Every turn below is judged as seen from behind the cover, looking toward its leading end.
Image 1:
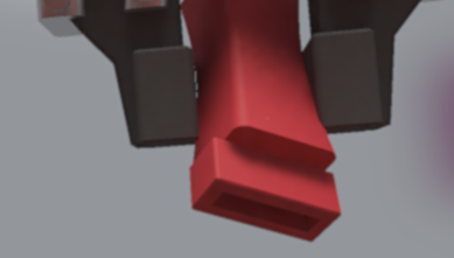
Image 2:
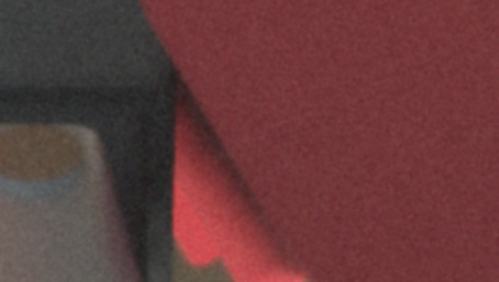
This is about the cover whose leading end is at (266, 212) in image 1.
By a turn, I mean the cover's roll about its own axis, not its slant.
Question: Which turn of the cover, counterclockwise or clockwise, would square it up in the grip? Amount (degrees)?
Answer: clockwise, 31°
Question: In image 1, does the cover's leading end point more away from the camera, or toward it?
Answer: toward
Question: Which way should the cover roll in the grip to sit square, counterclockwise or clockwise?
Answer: clockwise
